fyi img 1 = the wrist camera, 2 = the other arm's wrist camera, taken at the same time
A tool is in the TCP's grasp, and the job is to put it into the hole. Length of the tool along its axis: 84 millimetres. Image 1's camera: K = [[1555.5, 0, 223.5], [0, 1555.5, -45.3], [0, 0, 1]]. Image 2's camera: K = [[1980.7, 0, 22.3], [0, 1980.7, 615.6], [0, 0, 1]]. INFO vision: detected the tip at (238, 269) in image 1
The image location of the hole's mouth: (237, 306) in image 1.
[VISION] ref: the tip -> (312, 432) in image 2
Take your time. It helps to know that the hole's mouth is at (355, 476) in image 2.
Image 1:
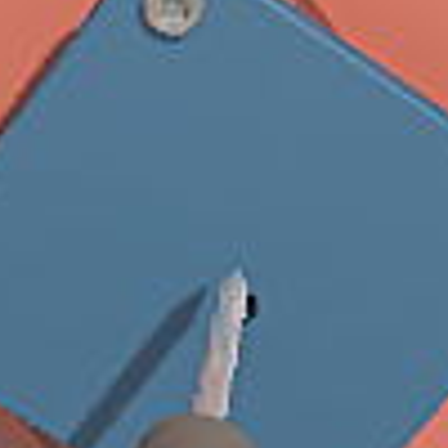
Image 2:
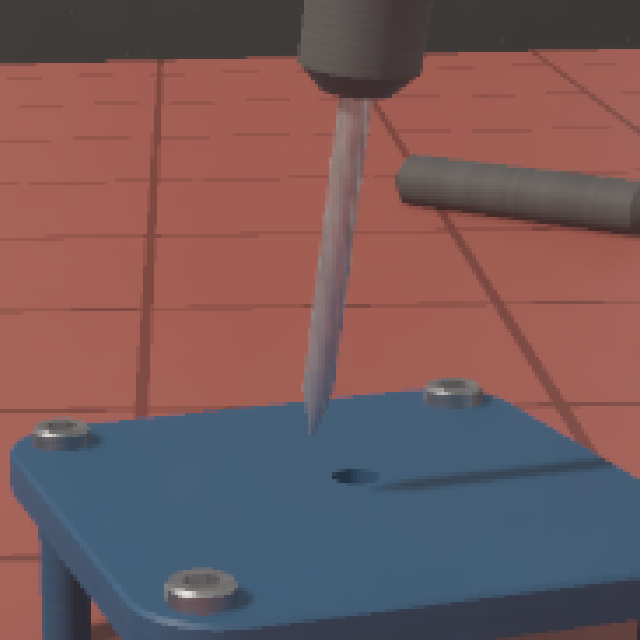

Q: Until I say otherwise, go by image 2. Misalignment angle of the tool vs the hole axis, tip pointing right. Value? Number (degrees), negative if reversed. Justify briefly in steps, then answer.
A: Tip at (312, 432)
30 mm back along its center line: (357, 86)
If it were straight, that would be at (321, 81)
The difference has a component of 36.4 px right
At about 12.46 px/mm, that's 36.4 / 12.46 = 2.9 mm
Its rear end leans asin(2.9 / 30) = 6° that way, so its tip points left
Final answer: -6
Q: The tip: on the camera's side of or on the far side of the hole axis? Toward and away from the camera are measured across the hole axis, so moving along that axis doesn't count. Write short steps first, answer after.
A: Image 2: tip at (312, 432), hole at (355, 476)
Image 1: tip at (238, 269), hole at (237, 306)
Let g be the gap along the axis, d the offset away from image 2's camera, and s the offset to the right in image 2
s ≈ -3.9 mm
In image 2 it looks 3.7 mm out along the axis: 0.95 g + 0.32 d = 3.7
In image 1 it looks -3.5 mm out along the axis: 0.5 g + 0.75 d + 0.44 s = -3.5
Solving: g = 6.1 mm, d = -6.4 mm
Final answer: Camera's side
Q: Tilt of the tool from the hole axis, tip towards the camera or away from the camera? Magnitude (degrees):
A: Away, 3°
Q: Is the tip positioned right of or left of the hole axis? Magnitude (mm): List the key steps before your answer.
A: Tip at (312, 432), hole at (355, 476)
Gap along the axis ≈ 6.1 mm
Pushed straight in, it lands at (311, 498)
Its miss has a component of 44.2 px left
Scale that way ≈ 11.23 px/mm
Offset = 44.2 / 11.23 = 3.9 mm
Final answer: Left, 3.9 mm
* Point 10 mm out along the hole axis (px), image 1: (238, 360)
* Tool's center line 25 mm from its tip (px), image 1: (207, 419)
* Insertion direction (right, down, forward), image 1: [-0.01, -0.29, 0.96]
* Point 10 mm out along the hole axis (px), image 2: (359, 370)
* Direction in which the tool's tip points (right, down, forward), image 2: [-0.05, 0.89, 0.45]
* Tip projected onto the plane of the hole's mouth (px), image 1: (237, 239)
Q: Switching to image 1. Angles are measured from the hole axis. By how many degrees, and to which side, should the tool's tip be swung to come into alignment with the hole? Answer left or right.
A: 7 degrees, left
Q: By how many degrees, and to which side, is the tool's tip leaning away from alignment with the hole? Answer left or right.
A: 7 degrees, right
